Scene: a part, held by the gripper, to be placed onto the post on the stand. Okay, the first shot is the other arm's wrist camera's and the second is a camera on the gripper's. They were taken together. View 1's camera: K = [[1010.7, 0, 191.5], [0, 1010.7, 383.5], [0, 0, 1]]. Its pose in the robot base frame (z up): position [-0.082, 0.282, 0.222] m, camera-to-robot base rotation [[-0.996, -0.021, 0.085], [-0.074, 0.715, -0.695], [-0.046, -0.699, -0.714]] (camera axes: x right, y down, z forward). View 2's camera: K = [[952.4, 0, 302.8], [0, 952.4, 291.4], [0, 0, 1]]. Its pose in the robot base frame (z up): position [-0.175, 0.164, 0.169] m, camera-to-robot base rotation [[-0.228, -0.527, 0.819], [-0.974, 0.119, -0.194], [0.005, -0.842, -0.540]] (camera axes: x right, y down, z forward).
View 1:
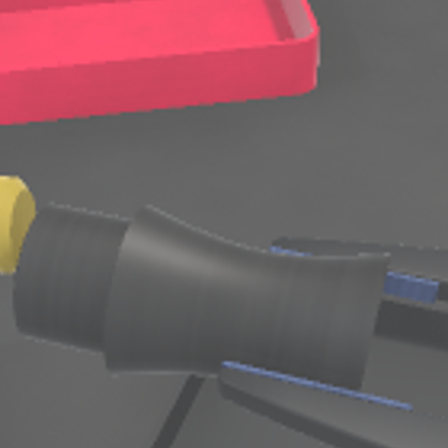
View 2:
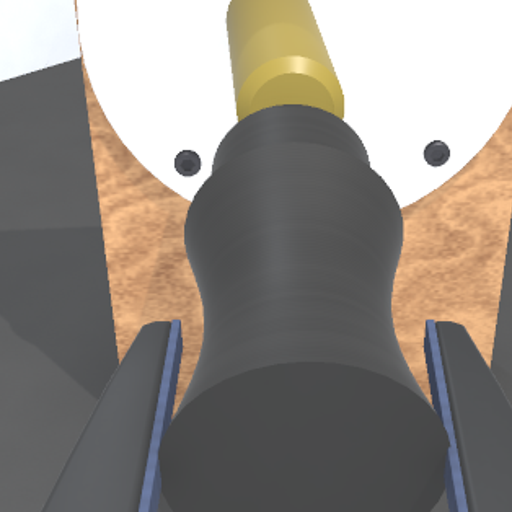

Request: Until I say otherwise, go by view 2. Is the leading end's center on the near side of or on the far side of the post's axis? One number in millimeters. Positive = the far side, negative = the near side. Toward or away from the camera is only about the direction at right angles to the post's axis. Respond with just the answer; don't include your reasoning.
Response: 10

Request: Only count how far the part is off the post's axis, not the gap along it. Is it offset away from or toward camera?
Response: Away

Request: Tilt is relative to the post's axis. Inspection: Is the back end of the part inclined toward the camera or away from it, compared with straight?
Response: The back end is inclined 4.0° away from the camera.

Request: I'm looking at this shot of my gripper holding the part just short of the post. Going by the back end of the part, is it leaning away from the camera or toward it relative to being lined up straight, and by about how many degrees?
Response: Away from the camera, 4.0°

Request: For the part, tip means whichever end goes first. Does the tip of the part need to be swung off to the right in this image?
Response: No.

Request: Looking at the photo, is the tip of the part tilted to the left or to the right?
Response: To the right.
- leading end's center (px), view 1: [39, 271]
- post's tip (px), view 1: [23, 226]
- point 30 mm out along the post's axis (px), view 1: [181, 240]
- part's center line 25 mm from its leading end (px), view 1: [163, 297]
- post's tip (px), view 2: [292, 114]
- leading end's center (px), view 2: [291, 175]
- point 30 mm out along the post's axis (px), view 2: [312, 199]
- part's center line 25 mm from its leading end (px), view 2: [295, 264]
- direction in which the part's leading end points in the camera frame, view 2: [-0.03, -0.61, 0.79]
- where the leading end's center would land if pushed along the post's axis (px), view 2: [290, 171]
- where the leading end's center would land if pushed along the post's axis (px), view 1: [31, 270]

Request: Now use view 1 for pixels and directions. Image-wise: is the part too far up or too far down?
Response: Too far down

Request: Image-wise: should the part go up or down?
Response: Up

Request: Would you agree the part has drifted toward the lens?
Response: No

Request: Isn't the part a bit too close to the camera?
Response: No
